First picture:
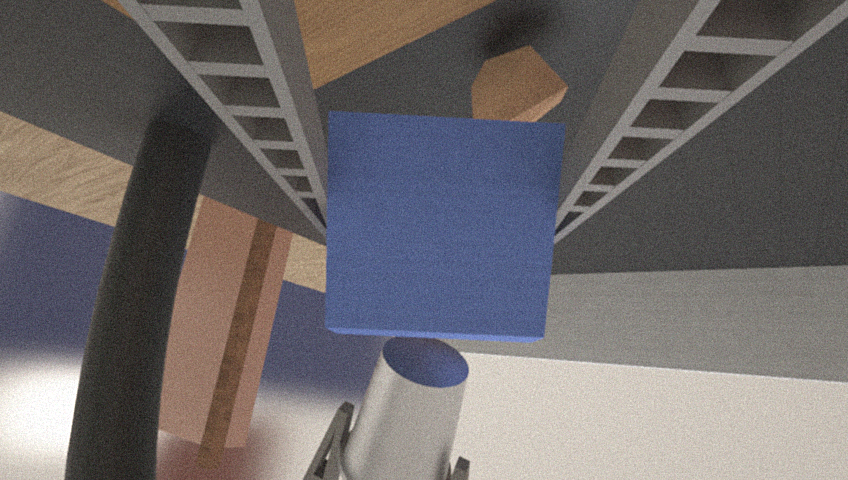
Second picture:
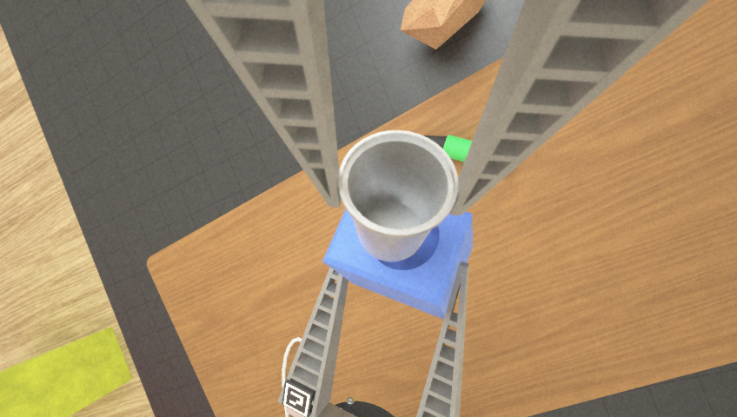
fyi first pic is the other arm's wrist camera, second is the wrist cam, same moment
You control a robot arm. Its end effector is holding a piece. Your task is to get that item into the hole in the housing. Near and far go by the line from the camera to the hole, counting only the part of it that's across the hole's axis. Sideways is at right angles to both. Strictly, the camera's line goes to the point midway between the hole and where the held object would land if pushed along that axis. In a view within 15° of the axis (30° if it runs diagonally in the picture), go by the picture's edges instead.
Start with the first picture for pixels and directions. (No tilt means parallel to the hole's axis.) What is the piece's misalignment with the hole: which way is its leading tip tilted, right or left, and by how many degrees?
Right, 11.4 degrees
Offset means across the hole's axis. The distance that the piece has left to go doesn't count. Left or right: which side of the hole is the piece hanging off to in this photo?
right
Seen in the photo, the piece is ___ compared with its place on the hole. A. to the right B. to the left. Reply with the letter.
A
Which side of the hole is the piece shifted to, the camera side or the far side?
The camera side, 3 mm.
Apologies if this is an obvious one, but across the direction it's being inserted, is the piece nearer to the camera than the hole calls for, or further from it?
nearer
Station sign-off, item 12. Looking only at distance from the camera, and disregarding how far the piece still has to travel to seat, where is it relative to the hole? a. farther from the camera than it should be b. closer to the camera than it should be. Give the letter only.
b
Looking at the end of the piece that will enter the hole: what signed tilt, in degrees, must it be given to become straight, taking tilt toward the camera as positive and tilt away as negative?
-8.7°
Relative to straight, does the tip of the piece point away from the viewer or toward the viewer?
toward
